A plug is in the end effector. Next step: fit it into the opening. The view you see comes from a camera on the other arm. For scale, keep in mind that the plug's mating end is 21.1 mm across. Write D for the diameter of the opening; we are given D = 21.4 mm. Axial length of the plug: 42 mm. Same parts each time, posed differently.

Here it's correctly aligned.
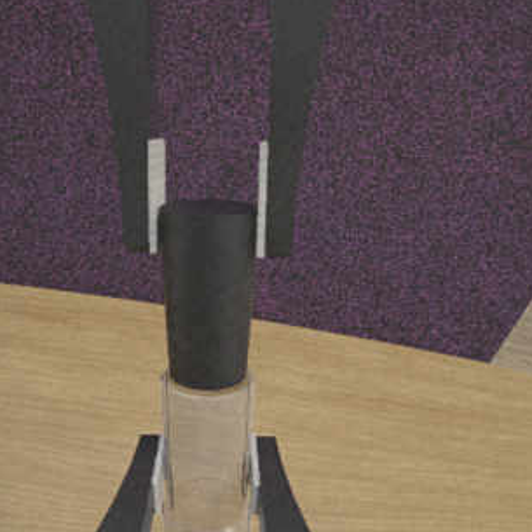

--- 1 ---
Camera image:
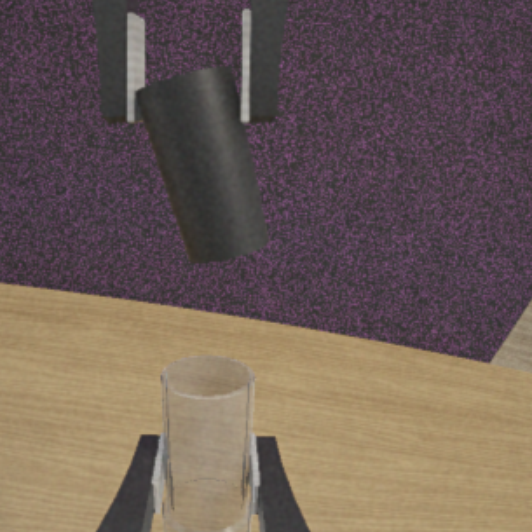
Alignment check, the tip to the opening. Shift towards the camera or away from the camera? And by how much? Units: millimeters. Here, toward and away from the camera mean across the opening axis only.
4.2 mm towards
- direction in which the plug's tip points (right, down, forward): [0.25, 0.86, 0.45]

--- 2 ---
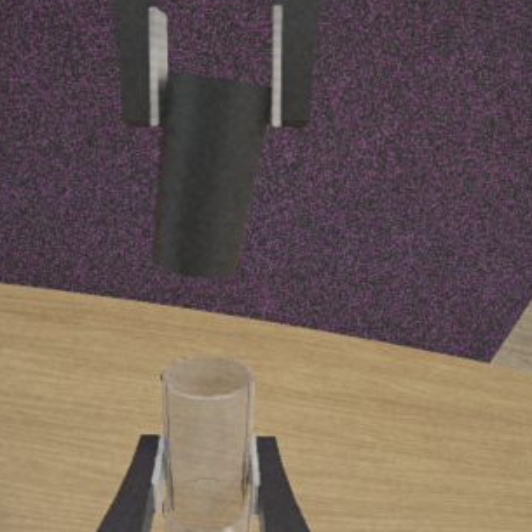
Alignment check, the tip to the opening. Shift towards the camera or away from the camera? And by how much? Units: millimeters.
2.1 mm away
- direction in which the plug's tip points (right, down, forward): [-0.14, 0.83, 0.53]

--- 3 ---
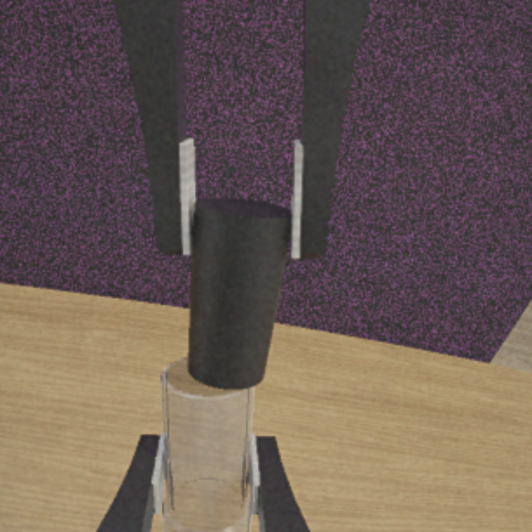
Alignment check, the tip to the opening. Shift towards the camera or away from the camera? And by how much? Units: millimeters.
0.6 mm towards
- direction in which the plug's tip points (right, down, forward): [-0.09, 0.86, 0.50]

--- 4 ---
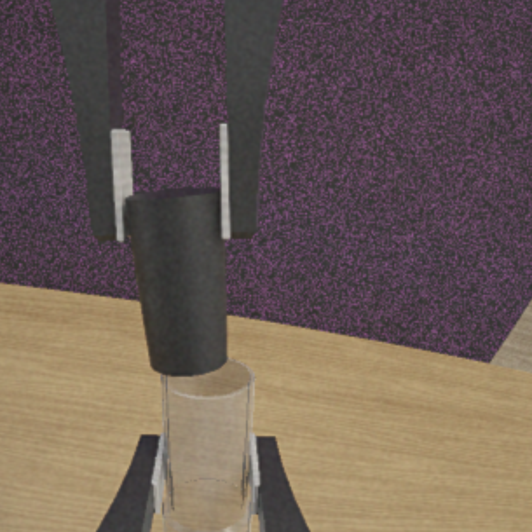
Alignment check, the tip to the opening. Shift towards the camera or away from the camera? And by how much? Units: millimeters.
0.6 mm towards
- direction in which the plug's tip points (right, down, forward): [0.07, 0.89, 0.45]

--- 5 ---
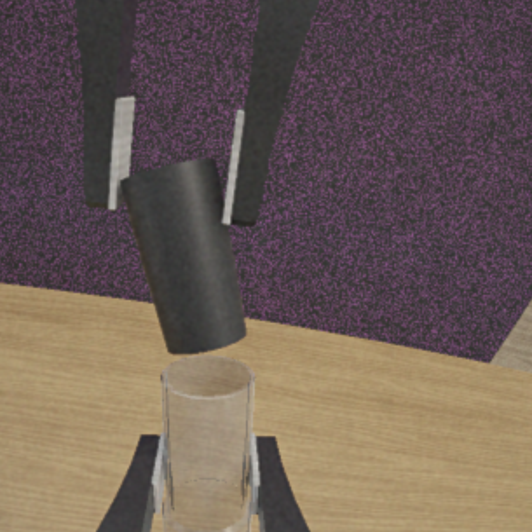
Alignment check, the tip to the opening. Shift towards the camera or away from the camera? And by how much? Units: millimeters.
2.7 mm away
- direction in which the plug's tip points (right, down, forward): [0.21, 0.92, 0.33]

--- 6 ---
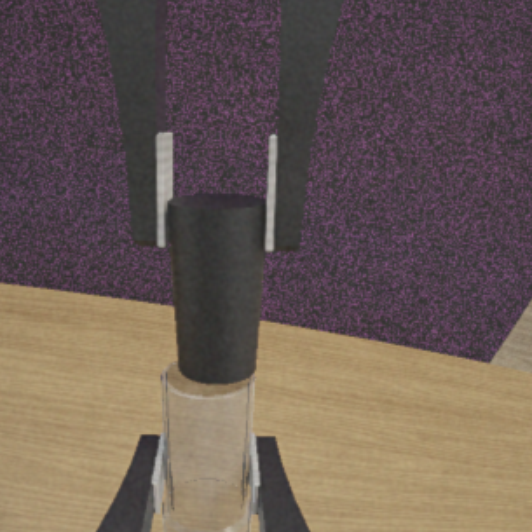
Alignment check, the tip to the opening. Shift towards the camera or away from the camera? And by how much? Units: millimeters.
0.4 mm towards
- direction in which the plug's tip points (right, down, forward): [0.00, 0.87, 0.49]

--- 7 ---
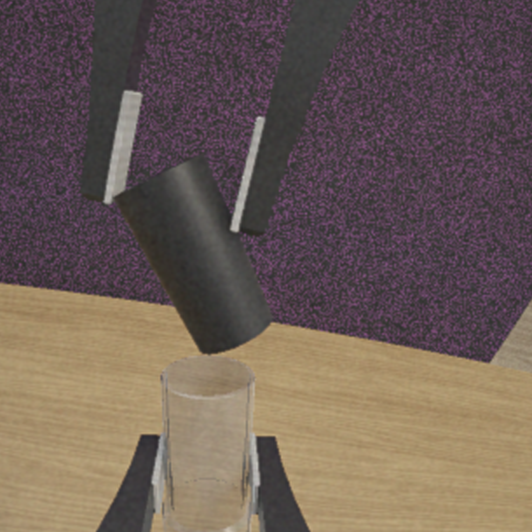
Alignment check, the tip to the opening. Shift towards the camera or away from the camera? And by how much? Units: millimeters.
1.3 mm away
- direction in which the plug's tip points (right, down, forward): [0.42, 0.81, 0.41]
